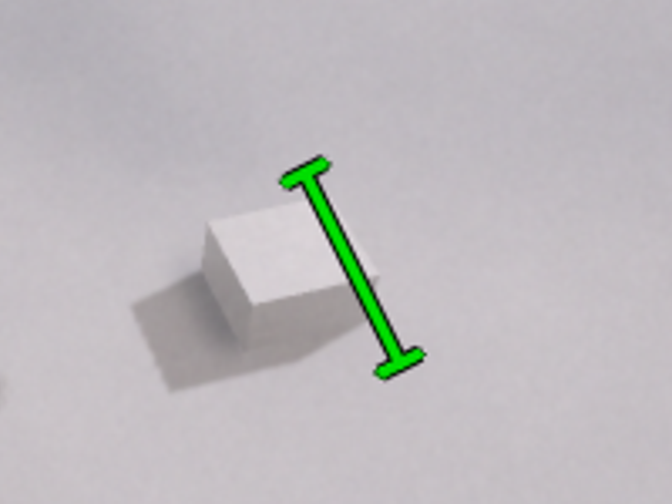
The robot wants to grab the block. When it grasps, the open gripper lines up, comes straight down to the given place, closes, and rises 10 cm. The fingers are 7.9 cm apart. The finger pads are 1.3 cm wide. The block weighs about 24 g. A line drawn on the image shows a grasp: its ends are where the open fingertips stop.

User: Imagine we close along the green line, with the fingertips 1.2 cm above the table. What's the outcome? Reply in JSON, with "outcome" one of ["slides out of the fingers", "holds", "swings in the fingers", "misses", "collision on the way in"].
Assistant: {"outcome": "holds"}
